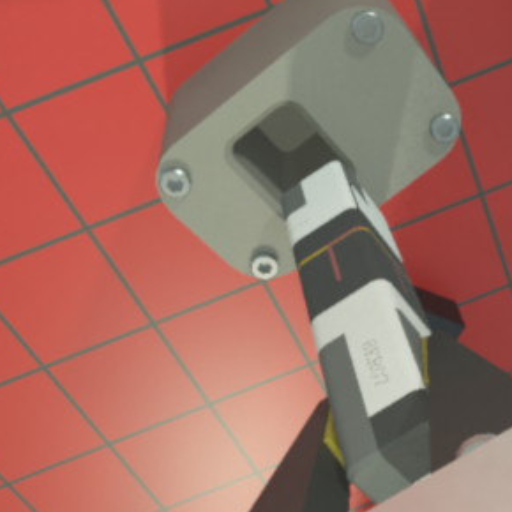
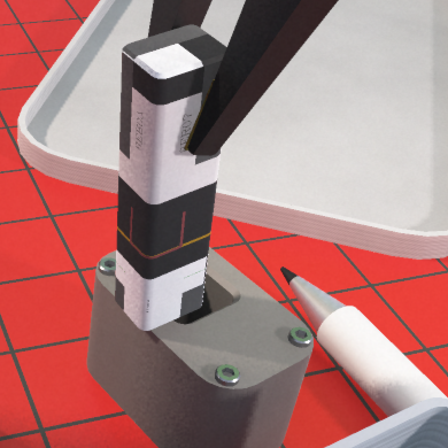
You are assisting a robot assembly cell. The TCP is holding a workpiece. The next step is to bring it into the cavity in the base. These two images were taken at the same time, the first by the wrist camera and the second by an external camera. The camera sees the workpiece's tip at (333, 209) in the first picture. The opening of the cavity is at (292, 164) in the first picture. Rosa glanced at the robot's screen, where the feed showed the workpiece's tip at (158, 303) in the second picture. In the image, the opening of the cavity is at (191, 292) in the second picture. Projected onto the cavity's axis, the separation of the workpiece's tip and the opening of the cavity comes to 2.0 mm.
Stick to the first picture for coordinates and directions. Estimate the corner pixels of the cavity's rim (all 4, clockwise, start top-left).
(225, 152), (288, 101), (355, 176), (295, 222)
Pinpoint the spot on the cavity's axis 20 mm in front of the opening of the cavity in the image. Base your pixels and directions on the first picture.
(298, 209)
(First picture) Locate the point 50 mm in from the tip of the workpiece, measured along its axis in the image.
(386, 367)
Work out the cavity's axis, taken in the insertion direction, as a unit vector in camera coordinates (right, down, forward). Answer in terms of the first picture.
[-0.23, -0.55, 0.80]
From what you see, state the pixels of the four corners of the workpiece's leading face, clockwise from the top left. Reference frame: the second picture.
(115, 299), (171, 275), (201, 306), (143, 332)
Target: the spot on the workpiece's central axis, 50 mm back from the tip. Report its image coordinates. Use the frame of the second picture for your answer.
(170, 145)
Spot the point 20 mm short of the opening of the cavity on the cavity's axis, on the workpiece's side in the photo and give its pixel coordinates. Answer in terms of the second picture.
(202, 233)
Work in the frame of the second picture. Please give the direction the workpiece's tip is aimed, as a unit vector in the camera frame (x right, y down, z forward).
[0.02, 0.74, 0.67]
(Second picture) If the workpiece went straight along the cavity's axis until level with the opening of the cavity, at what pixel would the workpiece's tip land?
(157, 308)
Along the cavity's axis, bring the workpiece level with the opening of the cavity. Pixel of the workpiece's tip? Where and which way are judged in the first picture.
(332, 205)
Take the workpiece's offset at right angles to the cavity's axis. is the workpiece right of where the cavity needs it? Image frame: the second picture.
no
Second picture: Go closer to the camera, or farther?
Farther.
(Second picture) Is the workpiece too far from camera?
No
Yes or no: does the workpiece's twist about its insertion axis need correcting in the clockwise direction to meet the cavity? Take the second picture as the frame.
No
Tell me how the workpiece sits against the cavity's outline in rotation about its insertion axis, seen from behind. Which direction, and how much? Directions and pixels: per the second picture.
Clockwise, 5.2 degrees
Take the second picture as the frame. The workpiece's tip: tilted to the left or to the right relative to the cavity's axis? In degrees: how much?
Right, 3.3°
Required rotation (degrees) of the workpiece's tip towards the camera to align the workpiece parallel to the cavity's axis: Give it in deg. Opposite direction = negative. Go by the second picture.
4.2
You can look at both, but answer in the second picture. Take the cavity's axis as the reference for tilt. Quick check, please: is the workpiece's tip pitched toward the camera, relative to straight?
No
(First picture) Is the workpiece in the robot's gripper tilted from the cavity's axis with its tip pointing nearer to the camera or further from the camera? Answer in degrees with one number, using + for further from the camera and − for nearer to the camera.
-4.3
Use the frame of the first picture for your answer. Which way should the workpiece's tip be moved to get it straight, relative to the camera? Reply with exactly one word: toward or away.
away
